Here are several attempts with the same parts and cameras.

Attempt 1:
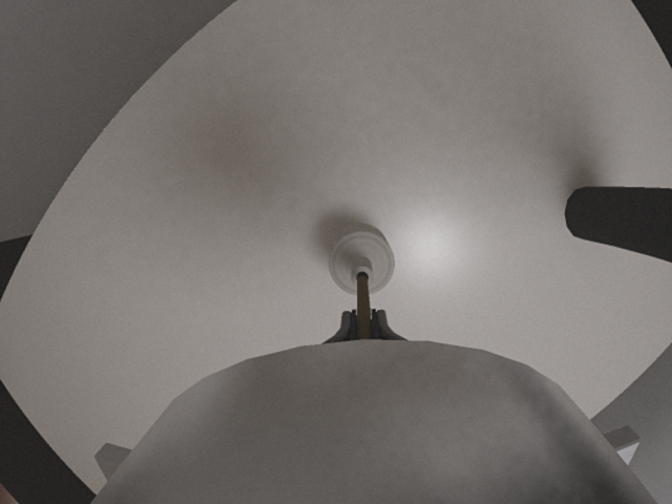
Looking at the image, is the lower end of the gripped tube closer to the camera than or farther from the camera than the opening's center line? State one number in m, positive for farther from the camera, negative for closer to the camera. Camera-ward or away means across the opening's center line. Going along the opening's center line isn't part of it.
0.000
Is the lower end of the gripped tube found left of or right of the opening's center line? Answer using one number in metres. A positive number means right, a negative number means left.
0.000
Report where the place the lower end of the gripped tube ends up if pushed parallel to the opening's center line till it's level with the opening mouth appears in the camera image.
[362, 277]
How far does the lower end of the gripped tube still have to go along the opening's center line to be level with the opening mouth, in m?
Hard to tell at this size: about 0.003 to 0.026 m. A closer look would help.

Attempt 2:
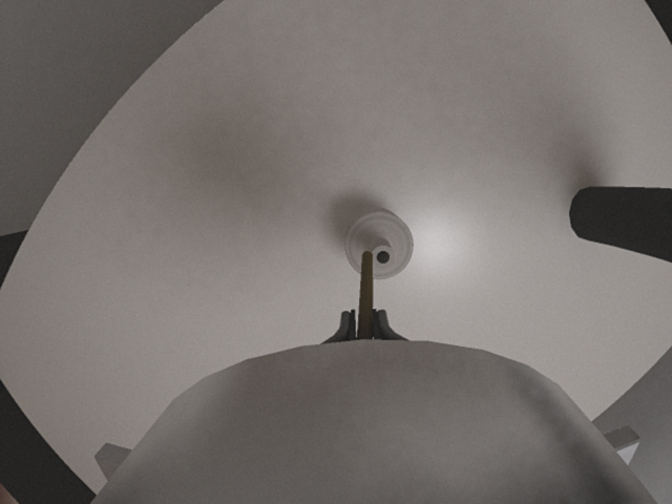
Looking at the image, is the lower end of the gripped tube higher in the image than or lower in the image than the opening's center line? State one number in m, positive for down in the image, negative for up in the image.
-0.001
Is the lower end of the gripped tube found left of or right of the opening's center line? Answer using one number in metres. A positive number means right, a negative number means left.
-0.010
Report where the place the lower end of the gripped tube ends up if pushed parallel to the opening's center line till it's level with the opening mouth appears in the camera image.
[367, 255]
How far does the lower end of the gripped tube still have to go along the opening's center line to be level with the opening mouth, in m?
Hard to tell from nearly end-on: about 0.000 to 0.019 m. A side view would settle it.

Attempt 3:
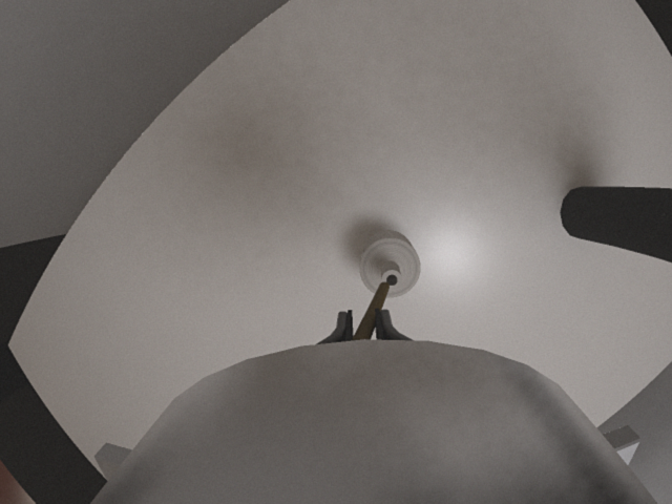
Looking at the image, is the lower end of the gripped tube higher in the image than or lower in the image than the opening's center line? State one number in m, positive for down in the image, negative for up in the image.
-0.003
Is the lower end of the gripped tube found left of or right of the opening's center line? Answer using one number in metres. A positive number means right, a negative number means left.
-0.006
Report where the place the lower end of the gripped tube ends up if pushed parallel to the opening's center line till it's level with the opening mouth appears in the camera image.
[383, 276]
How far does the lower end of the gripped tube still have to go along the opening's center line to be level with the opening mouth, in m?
Hard to tell at this size: about 0.022 to 0.047 m. A closer look would help.

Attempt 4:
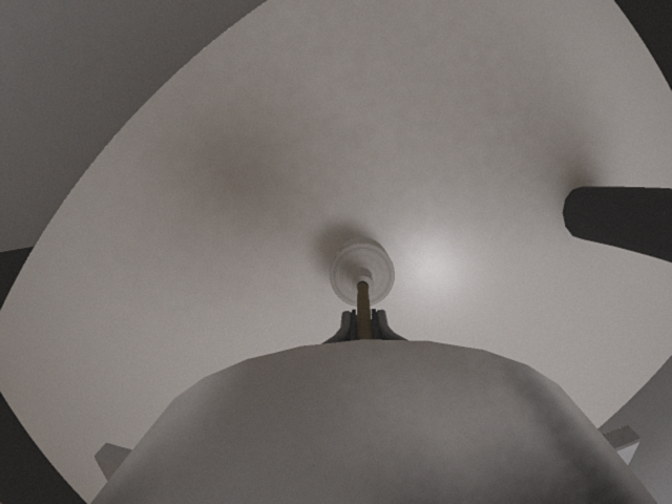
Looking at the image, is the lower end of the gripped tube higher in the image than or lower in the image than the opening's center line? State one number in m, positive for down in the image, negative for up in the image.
-0.002
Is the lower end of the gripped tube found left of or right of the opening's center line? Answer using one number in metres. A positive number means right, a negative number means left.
0.000
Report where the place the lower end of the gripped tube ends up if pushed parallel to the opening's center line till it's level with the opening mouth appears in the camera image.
[362, 284]
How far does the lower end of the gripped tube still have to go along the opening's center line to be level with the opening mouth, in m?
Hard to tell from nearly end-on: about 0.005 to 0.028 m. A side view would settle it.

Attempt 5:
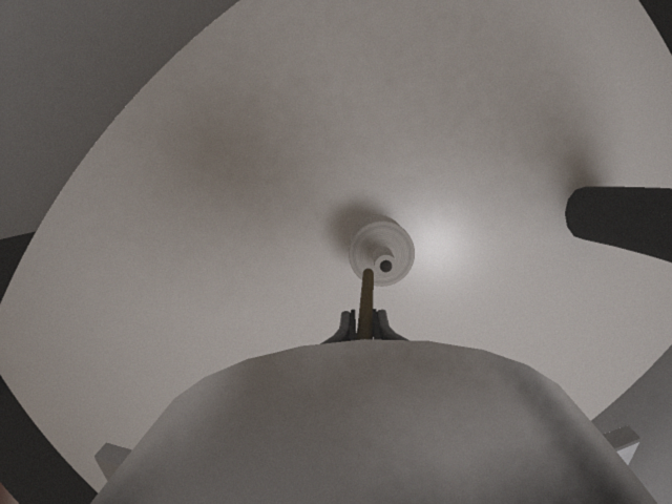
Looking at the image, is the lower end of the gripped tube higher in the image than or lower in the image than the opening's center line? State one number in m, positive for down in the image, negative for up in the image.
0.003
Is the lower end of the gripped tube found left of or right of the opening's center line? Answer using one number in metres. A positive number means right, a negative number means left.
-0.011
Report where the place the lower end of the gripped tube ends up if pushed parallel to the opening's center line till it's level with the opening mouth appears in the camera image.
[367, 270]
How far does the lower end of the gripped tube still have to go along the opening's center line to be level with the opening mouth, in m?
Hard to tell from nearly end-on: about 0.003 to 0.026 m. A side view would settle it.

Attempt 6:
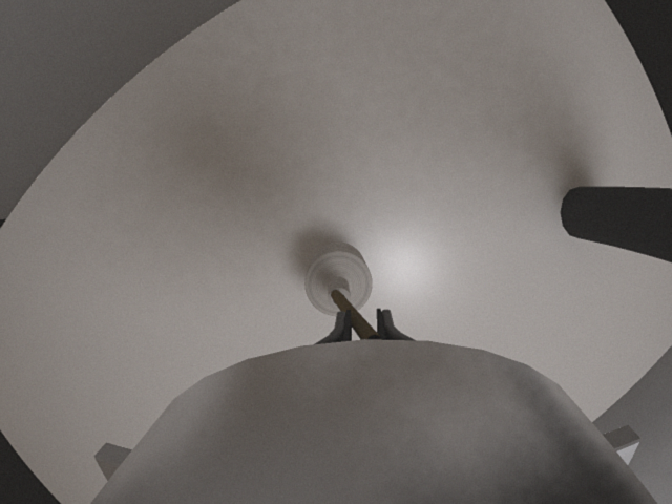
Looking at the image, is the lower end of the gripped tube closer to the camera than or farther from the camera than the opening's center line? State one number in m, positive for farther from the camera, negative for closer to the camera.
-0.003
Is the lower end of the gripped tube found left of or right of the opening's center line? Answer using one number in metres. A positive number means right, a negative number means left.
-0.002
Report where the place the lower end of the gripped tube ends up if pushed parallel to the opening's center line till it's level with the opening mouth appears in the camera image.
[336, 294]
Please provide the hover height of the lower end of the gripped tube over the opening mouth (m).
0.001 m

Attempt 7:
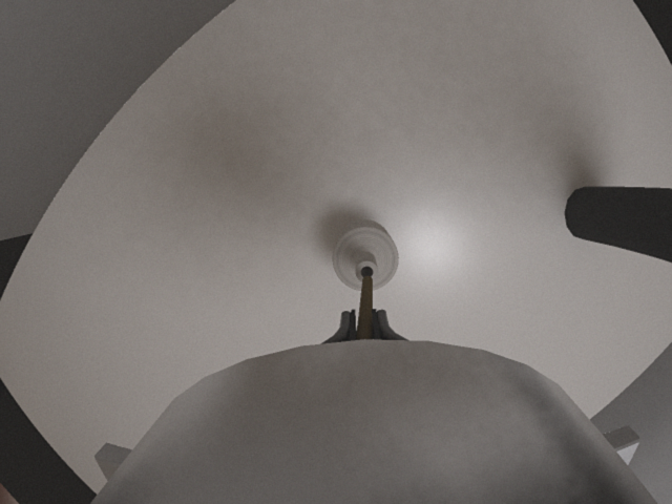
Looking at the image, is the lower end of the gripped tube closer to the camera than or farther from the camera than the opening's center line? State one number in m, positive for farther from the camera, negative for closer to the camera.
0.003
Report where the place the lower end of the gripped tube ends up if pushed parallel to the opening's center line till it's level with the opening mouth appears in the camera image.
[367, 277]
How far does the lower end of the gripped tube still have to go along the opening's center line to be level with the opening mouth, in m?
Hard to tell from nearly end-on: about 0.003 to 0.026 m. A side view would settle it.

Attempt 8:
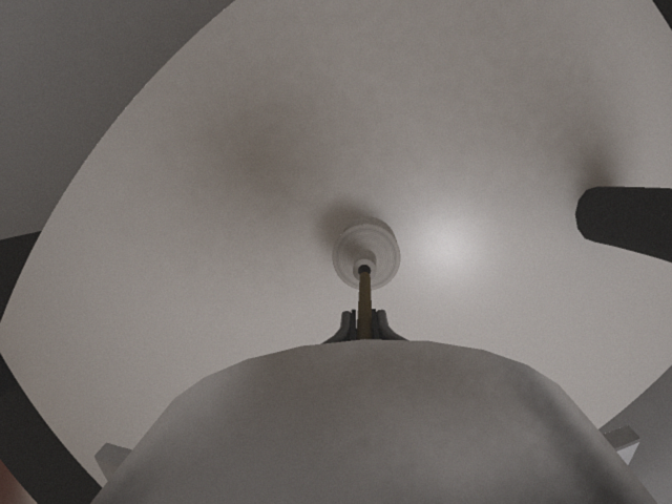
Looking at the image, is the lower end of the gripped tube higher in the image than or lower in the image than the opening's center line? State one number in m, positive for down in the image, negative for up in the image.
0.004
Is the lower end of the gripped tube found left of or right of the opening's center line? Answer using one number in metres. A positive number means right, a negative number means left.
0.000
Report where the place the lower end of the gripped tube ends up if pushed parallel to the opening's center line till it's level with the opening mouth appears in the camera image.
[365, 276]
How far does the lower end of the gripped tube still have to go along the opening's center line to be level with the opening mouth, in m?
Hard to tell from nearly end-on: about 0.000 to 0.018 m. A side view would settle it.
